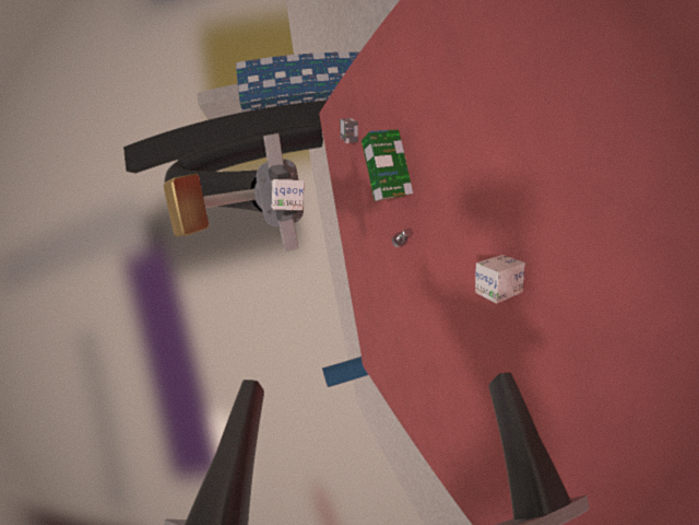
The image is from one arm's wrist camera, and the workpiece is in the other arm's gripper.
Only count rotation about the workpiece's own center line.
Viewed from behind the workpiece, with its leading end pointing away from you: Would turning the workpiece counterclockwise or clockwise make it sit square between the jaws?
clockwise
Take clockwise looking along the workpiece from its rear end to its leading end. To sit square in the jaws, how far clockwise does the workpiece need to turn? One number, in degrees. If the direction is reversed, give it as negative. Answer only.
+13
